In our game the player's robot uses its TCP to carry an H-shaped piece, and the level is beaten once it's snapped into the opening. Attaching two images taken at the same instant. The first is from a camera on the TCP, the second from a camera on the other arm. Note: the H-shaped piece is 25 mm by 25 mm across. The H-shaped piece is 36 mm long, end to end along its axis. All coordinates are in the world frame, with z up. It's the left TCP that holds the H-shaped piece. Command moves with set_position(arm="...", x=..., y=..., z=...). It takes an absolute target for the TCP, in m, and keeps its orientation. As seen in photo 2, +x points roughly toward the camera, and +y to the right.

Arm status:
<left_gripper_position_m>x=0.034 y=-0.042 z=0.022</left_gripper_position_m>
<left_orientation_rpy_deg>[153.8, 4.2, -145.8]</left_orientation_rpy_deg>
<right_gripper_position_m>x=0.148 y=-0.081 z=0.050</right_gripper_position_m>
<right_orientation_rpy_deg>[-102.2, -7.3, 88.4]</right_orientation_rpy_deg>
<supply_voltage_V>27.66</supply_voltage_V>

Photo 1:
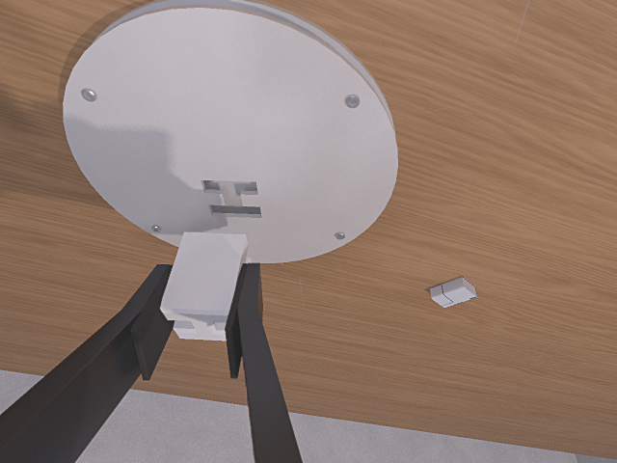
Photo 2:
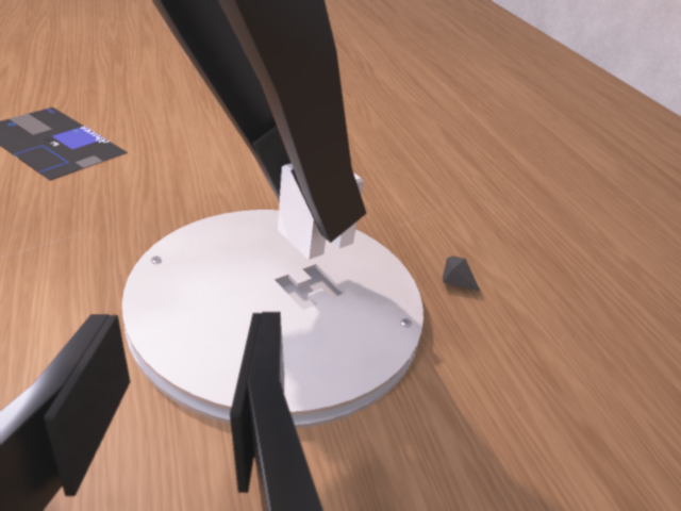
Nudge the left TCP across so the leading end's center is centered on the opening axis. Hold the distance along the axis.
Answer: set_position(arm="left", x=0.034, y=-0.042, z=0.022)
